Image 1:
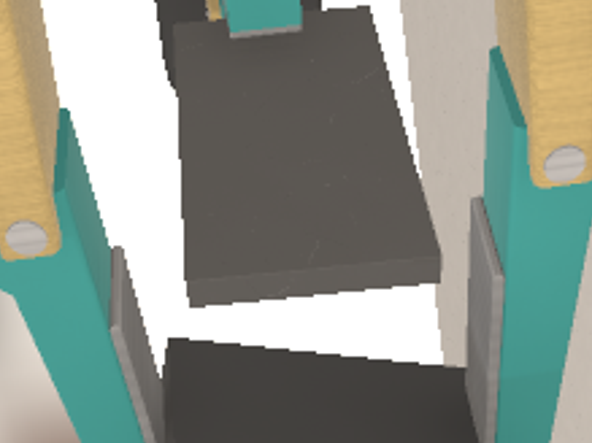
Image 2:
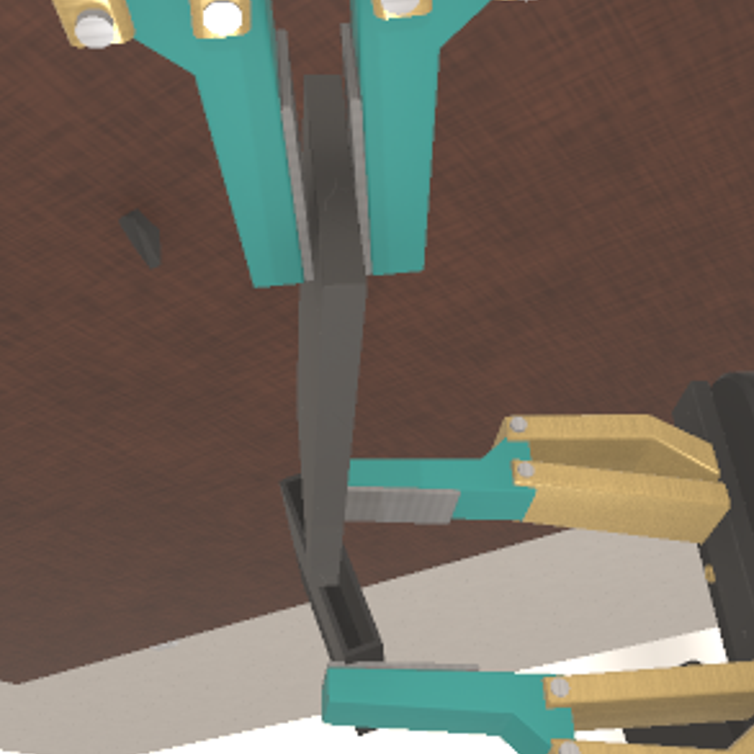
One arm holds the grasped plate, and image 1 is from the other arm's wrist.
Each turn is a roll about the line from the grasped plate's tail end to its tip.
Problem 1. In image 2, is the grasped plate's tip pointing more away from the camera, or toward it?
away
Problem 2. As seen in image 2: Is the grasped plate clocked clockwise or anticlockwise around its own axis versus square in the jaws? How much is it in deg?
0 degrees
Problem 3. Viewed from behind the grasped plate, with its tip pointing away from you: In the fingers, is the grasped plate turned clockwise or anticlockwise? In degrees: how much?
0 degrees
